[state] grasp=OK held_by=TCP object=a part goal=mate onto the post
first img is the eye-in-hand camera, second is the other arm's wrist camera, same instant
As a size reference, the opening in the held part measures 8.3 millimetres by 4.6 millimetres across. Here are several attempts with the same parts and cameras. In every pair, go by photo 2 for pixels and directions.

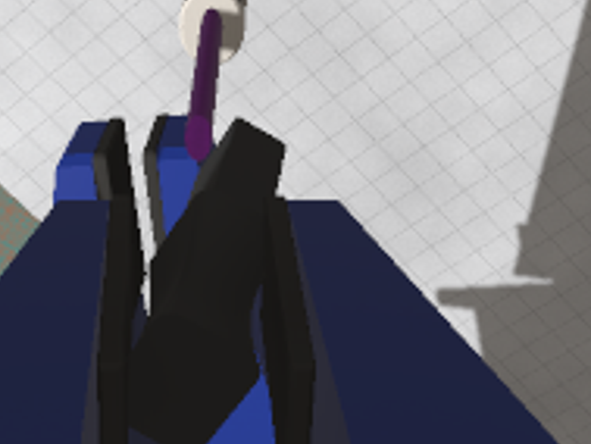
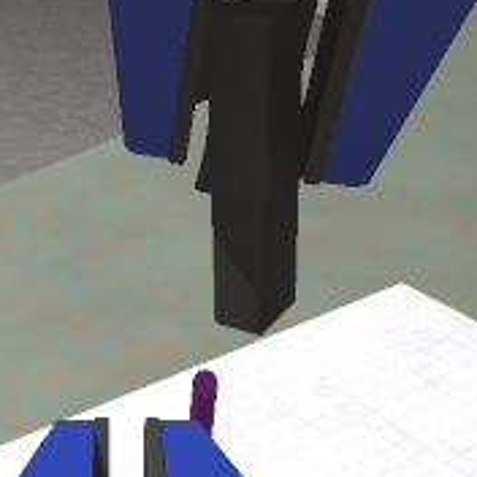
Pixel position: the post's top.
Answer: [205, 383]

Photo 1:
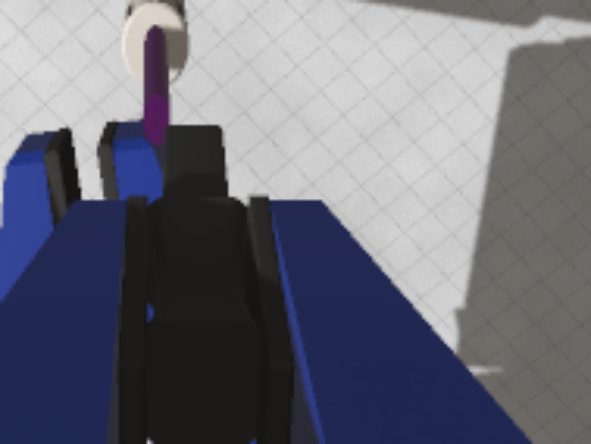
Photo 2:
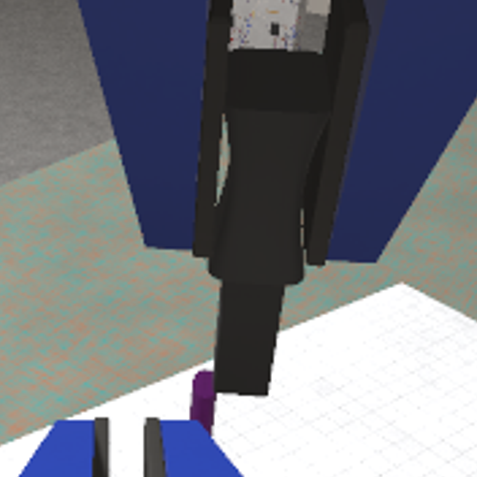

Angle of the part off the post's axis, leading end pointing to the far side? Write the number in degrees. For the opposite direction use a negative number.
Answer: 9

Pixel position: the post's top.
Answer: [205, 383]
